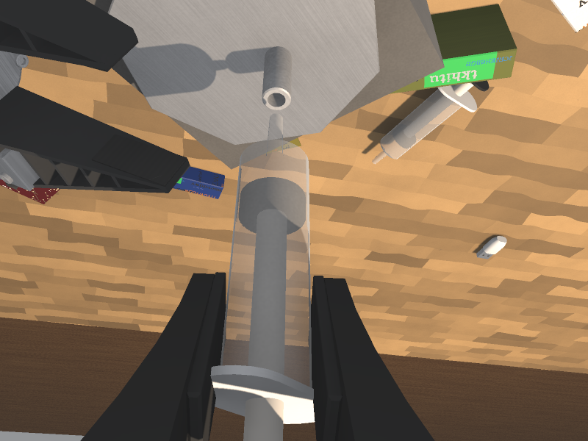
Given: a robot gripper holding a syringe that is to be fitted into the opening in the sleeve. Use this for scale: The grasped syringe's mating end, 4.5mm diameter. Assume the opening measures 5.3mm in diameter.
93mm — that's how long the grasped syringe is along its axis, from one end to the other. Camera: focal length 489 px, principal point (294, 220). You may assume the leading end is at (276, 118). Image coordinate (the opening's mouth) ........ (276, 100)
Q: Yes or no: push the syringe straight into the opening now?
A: Yes. It's lined up and straight, so guide it straight in.
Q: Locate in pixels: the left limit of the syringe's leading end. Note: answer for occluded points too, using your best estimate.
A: (269, 117)
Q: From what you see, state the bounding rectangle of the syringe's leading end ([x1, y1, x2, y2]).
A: [269, 113, 282, 122]
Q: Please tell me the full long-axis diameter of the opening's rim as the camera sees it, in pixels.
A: 18 px
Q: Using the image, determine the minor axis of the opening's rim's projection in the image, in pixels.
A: 14 px
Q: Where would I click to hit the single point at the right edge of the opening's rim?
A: (285, 100)
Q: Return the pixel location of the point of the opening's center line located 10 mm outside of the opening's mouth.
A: (275, 124)
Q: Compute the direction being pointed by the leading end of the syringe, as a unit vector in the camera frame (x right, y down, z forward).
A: [0.01, -0.82, 0.58]
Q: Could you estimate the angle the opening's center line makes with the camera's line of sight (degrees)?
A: 41 degrees
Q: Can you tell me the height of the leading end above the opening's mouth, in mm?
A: 7.4 mm
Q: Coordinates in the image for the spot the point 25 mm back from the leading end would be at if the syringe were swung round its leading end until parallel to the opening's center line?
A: (273, 187)
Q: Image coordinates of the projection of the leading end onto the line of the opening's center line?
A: (275, 117)
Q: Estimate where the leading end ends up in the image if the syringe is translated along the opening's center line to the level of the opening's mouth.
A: (276, 100)
